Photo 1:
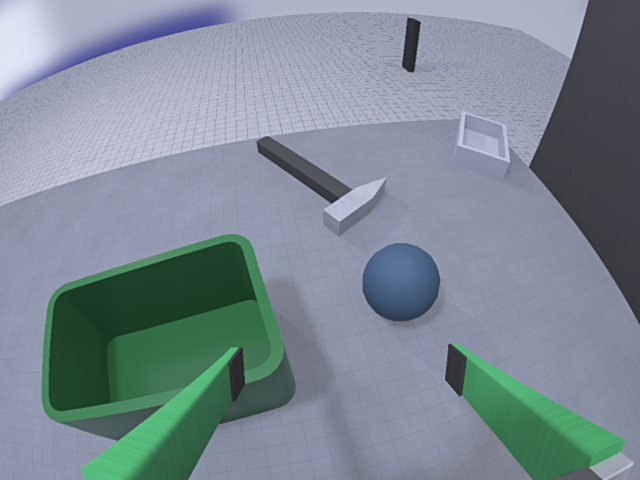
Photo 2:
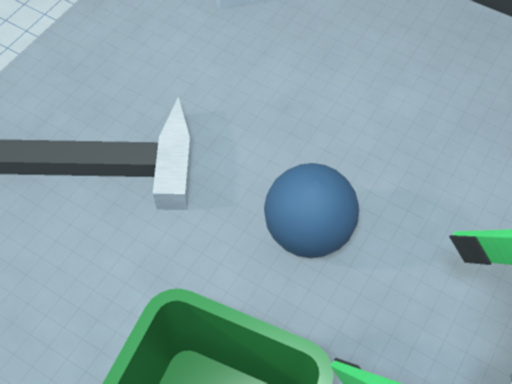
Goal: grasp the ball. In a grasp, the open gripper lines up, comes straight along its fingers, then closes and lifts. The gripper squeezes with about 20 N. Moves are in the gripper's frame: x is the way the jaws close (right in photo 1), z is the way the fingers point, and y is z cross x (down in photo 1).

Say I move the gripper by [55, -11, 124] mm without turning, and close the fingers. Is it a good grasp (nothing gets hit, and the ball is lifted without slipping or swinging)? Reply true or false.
true
